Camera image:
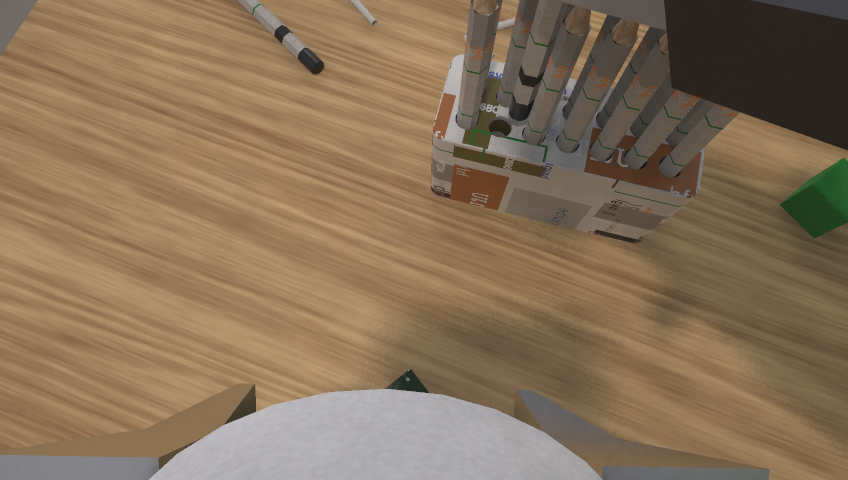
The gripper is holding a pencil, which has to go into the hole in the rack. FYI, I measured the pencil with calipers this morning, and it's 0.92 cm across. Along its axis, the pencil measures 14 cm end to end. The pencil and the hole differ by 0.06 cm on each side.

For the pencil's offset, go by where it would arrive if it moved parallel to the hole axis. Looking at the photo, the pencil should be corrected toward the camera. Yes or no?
Yes
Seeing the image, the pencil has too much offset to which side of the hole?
The right
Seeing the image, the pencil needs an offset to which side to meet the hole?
The left
